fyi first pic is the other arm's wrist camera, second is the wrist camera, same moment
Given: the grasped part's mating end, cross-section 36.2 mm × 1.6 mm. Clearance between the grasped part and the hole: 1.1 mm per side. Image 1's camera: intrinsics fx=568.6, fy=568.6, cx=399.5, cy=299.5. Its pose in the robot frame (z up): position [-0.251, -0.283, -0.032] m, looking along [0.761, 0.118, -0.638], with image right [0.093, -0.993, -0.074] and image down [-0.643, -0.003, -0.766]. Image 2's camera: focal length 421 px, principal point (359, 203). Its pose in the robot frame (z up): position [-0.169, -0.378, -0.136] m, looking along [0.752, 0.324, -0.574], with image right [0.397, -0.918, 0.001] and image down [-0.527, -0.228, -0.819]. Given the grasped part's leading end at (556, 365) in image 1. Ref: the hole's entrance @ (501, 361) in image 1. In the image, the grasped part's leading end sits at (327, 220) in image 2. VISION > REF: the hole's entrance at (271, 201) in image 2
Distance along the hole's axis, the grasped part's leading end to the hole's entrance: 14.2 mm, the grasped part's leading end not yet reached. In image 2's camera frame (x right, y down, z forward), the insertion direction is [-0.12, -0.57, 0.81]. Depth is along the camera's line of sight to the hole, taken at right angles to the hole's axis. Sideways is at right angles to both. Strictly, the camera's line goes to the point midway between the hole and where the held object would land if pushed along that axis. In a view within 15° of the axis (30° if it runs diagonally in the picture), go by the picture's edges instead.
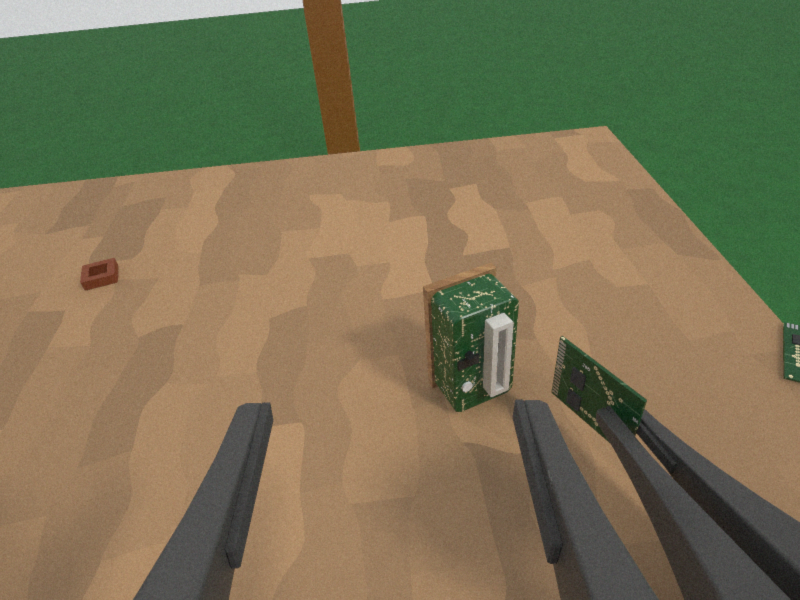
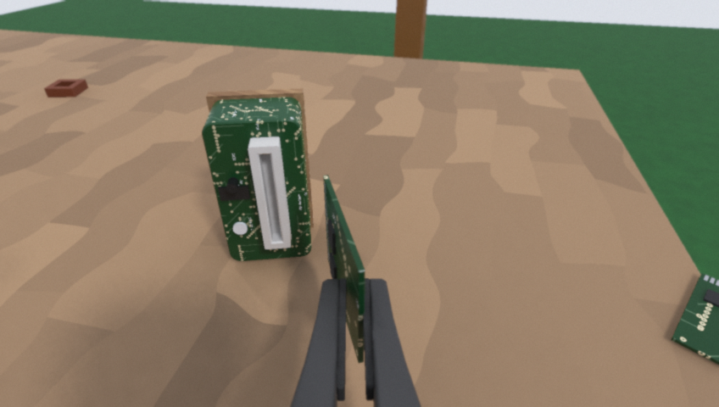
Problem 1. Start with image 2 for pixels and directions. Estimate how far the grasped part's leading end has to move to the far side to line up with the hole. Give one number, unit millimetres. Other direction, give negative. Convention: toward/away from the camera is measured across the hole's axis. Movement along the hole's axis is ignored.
2.2
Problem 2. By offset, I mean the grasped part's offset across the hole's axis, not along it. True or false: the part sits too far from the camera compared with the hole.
False
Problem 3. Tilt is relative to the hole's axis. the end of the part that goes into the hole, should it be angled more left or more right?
right
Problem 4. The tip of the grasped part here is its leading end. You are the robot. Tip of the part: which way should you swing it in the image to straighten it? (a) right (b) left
a
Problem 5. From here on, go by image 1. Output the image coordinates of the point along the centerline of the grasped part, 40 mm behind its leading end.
(628, 423)
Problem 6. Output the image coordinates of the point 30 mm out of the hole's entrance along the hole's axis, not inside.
(540, 406)
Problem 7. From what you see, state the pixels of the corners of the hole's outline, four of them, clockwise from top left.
(499, 332), (507, 329), (503, 387), (496, 390)
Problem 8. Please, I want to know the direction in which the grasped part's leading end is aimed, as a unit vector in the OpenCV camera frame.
[-0.54, -0.51, 0.66]
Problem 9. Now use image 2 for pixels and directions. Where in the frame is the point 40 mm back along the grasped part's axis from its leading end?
(357, 309)
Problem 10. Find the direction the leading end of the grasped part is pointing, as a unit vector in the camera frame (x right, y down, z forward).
[-0.26, -0.56, 0.79]
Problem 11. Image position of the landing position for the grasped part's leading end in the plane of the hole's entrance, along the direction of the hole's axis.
(325, 196)
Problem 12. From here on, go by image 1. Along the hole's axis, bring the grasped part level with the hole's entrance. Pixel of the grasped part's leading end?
(537, 345)
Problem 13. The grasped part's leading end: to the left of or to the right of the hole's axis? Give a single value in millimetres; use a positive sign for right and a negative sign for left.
17.3
